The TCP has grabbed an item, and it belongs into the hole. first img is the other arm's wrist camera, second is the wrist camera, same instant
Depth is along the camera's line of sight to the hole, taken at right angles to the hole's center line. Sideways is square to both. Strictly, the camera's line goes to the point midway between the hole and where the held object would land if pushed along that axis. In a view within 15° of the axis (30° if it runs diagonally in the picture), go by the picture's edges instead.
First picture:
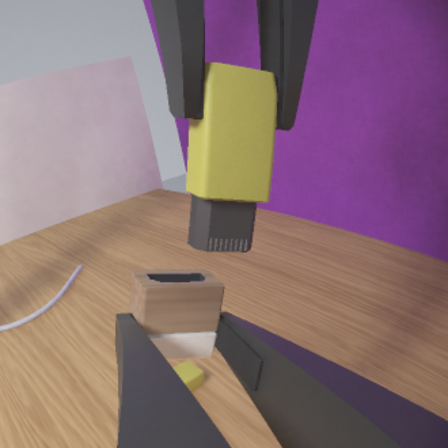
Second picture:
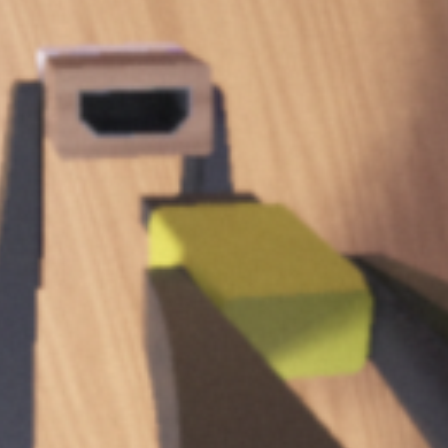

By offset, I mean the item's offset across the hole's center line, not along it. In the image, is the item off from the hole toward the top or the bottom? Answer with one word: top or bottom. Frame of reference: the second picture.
bottom

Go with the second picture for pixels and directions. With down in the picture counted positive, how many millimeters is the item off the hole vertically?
14.4 mm

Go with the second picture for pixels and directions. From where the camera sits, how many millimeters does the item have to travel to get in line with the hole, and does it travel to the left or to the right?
8.2 mm, to the left
